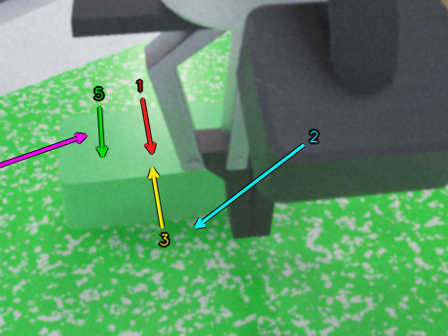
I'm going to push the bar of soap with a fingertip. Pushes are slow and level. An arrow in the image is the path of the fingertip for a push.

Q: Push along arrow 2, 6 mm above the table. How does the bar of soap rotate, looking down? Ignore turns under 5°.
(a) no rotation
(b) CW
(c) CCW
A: b
